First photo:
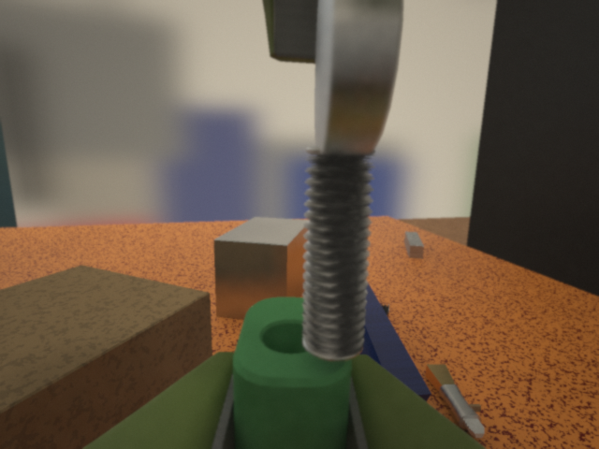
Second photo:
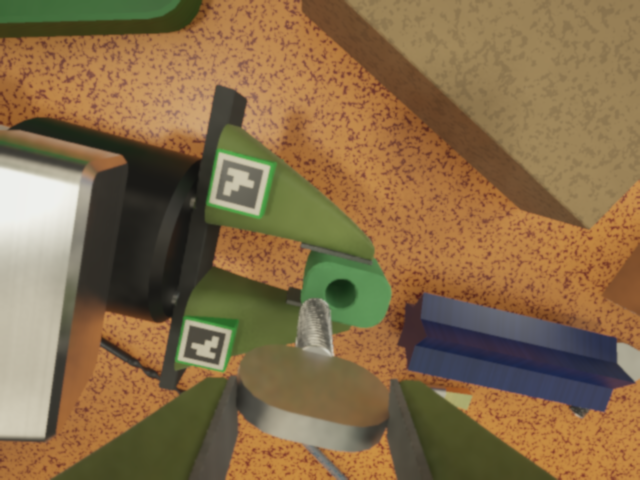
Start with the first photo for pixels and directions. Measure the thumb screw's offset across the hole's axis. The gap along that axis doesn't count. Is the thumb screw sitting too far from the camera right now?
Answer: No
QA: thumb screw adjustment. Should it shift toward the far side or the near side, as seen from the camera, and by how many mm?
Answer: Far side, 6 mm
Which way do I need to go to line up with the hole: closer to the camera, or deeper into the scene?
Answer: Deeper into the scene.
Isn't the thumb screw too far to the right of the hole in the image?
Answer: Yes
